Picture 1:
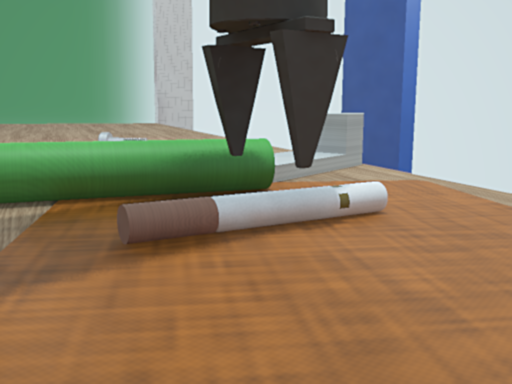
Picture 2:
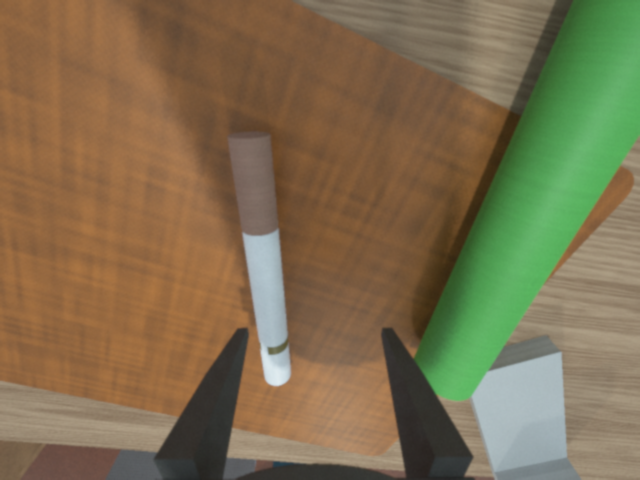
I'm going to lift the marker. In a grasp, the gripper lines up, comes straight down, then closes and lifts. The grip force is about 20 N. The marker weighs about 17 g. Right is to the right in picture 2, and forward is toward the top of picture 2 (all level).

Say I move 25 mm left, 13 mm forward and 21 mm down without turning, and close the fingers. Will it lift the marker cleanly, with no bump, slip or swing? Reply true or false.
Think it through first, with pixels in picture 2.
Open fingertips: (203, 282) and (326, 283)
Their height above the table: 7 mm
Way in: clear.
The fingers overlap it by 9 mm from their tips.
Width at the pads: 15 mm
Once gripped, the pads press on it head-on.
Weight: about 17 g
Center of mass: (266, 280), 2 mm horizontally from the middle of where it's gripped
The pads can hold that.
Answer: true

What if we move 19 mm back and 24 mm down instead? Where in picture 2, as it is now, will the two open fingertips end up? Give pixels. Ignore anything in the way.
(260, 324) and (370, 324)

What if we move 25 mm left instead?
(195, 331) and (328, 331)

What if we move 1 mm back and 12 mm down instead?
(253, 314) and (376, 314)
